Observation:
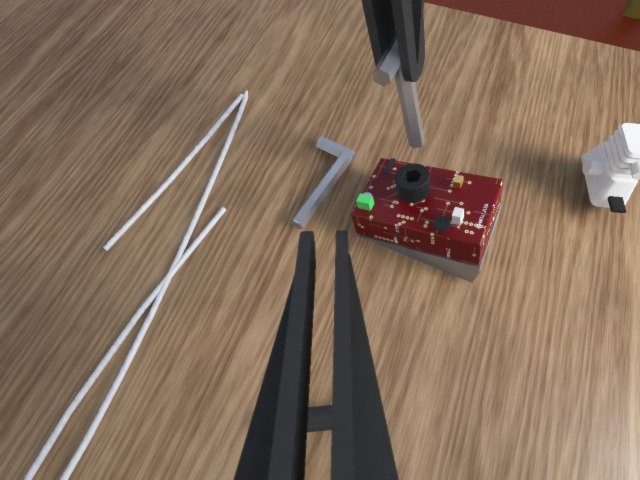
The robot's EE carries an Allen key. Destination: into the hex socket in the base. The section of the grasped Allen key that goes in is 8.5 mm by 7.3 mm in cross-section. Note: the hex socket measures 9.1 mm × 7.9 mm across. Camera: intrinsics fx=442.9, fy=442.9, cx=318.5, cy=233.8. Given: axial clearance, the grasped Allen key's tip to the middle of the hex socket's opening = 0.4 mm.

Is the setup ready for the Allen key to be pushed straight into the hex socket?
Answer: Not yet. Swing the Allen key's back end 4° to the right, pivoting on its tip. Shift the Allen key 4 mm to the left and 21 mm toward the viewer. Then slide it straight in.

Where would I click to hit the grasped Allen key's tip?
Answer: [417, 143]

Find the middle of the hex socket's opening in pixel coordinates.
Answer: [411, 175]

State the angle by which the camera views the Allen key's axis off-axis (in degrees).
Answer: 46°

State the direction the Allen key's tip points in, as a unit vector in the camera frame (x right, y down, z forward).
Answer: [0.31, 0.56, 0.77]

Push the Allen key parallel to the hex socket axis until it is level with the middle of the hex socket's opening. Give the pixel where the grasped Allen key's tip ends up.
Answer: [417, 144]
